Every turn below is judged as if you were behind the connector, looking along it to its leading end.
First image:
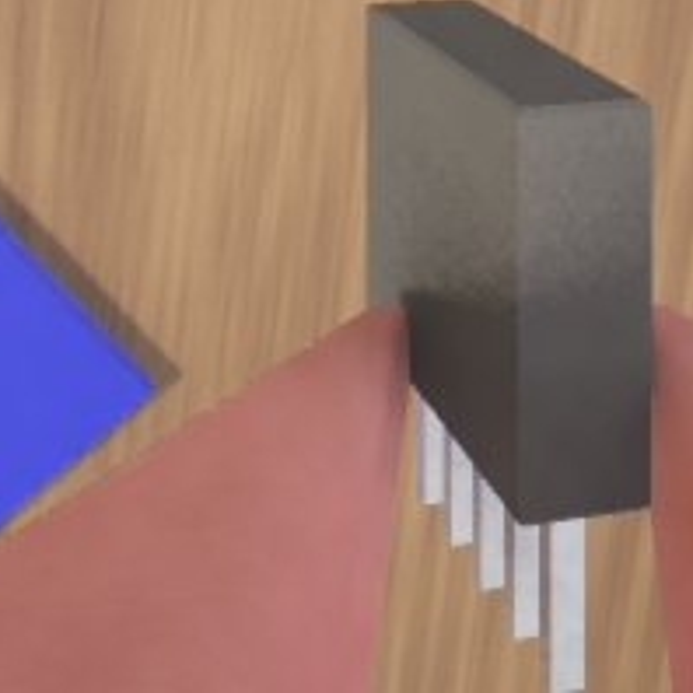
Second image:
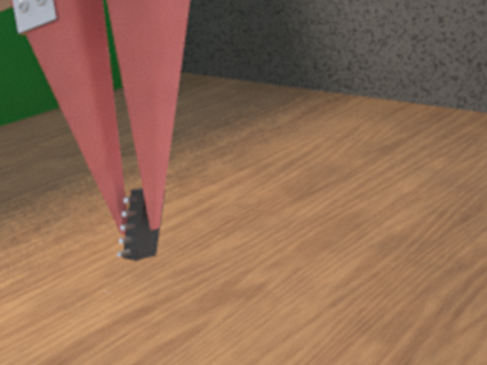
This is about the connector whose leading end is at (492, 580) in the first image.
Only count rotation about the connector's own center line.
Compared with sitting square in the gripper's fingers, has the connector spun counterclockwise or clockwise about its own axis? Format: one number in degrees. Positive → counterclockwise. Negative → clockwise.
18
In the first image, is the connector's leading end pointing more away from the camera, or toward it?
away
